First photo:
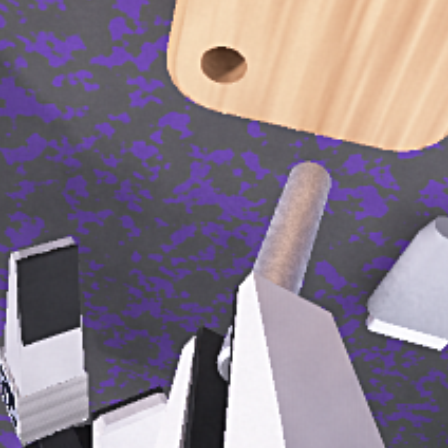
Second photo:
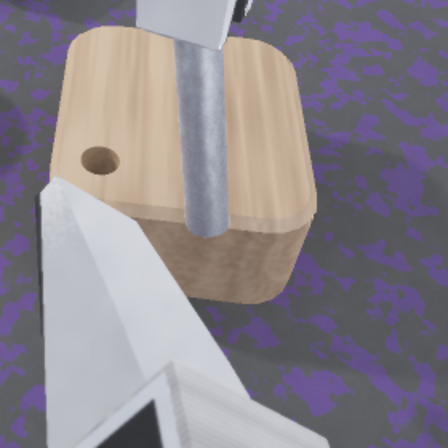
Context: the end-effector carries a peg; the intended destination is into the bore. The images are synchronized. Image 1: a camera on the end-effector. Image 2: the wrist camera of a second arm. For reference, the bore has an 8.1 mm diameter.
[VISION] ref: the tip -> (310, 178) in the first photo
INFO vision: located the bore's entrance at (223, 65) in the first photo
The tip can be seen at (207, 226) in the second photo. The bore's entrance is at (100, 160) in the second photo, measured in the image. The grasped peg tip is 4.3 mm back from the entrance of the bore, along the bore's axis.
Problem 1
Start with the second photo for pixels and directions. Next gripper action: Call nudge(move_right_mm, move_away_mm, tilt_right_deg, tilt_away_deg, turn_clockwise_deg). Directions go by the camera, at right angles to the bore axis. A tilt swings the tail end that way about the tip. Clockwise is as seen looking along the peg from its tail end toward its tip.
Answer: nudge(-22.3, 15.3, 12, -11, 0)
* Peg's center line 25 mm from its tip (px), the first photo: (282, 259)
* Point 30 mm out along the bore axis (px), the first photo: (197, 193)
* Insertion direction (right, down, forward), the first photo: [0.07, -0.65, 0.75]
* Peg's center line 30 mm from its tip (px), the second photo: (200, 82)
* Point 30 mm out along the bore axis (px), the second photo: (113, 45)
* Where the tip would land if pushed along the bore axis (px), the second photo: (203, 241)
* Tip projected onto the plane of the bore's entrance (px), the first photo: (311, 162)
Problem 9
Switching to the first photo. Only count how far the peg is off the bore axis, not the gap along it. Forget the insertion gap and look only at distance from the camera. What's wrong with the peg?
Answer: Too far from the camera.
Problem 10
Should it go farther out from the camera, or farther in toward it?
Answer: Farther in toward the camera, 20 mm.
